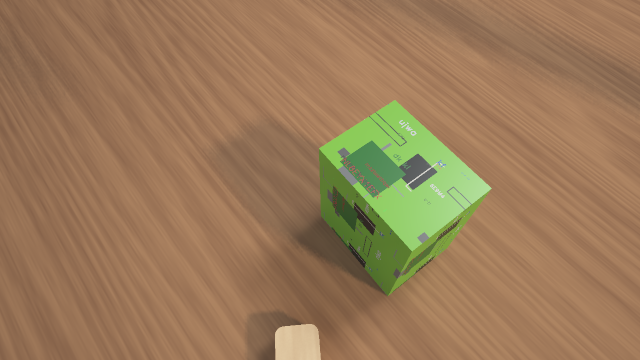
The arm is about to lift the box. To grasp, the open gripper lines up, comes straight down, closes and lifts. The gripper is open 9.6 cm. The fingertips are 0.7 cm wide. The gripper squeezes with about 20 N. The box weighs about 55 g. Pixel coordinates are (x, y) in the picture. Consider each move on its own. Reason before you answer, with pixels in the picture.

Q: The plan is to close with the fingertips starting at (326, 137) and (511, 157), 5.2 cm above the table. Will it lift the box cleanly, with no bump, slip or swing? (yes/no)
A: Way in: clear.
The fingers overlap it by 2.3 cm from their tips.
They meet a corner or a slope.
That's too steep for friction to hold.
Answer: no

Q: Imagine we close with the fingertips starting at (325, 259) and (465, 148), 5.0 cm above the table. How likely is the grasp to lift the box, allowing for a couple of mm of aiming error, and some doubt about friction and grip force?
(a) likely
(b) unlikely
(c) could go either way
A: Way in: clear.
The fingers overlap it by 2.5 cm from their tips.
Width at the pads: 4.6 cm
Once gripped, the pads press on it head-on.
Weight: about 55 g
Center of mass: (391, 204), 0.4 cm horizontally from the middle of where it's gripped
The pads can hold that.
Answer: a

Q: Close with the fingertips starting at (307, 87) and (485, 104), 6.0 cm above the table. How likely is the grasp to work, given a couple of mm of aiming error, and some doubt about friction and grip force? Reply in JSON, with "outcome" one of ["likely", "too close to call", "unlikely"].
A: Way in: clear.
Between the pads: nothing. They close 1.2 cm to the side of it.
Answer: {"outcome": "unlikely"}

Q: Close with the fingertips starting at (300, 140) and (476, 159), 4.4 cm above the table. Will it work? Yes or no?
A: Way in: clear.
The fingers overlap it by 3.1 cm from their tips.
They meet a corner or a slope.
That's too steep for friction to hold.
Answer: No

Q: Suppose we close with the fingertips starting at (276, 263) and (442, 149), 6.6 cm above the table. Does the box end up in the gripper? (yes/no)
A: Way in: clear.
The fingers overlap it by 1.0 cm from their tips.
Width at the pads: 4.6 cm
Once gripped, the pads press on it head-on.
Weight: about 55 g
Center of mass: (391, 204), 0.2 cm horizontally from the middle of where it's gripped
The pads can hold that.
Answer: yes

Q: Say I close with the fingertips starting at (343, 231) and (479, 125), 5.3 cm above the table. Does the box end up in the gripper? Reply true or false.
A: Way in: clear.
The fingers overlap it by 2.2 cm from their tips.
Width at the pads: 4.6 cm
Once gripped, the pads press on it head-on.
Weight: about 55 g
Center of mass: (391, 204), 0.1 cm horizontally from the middle of where it's gripped
The pads can hold that.
Answer: true
